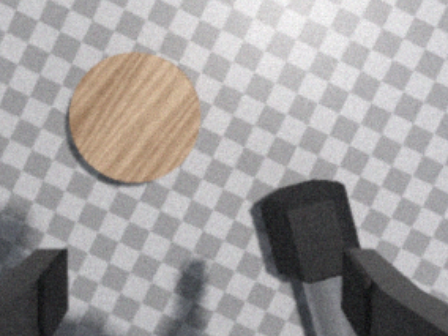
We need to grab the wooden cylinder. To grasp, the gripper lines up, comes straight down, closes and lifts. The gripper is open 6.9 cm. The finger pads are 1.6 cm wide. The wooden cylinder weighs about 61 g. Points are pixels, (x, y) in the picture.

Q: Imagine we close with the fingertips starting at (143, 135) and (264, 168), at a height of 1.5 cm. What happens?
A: A finger hits the wooden cylinder on the way in.
